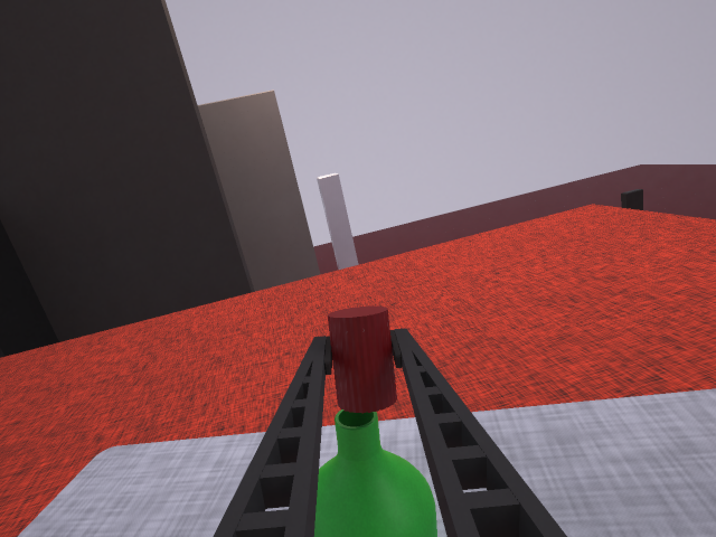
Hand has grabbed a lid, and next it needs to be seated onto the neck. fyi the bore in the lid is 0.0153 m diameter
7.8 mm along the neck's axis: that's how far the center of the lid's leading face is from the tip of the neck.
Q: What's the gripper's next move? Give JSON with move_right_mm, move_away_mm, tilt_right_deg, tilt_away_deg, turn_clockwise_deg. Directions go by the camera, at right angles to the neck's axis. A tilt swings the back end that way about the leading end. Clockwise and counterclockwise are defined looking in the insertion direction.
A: {"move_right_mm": -4.3, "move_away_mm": 4.2, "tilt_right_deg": 0, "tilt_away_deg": -9, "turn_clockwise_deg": 0}

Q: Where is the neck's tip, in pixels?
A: (356, 416)

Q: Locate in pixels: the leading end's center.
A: (367, 400)

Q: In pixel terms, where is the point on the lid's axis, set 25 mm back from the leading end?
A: (359, 324)

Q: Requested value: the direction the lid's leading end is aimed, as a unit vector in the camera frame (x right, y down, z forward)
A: [0.11, 0.99, 0.06]

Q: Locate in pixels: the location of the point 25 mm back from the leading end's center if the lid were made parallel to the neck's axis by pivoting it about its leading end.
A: (360, 327)

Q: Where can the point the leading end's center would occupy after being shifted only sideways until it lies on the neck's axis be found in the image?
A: (353, 395)

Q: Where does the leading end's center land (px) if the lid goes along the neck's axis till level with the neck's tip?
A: (369, 421)
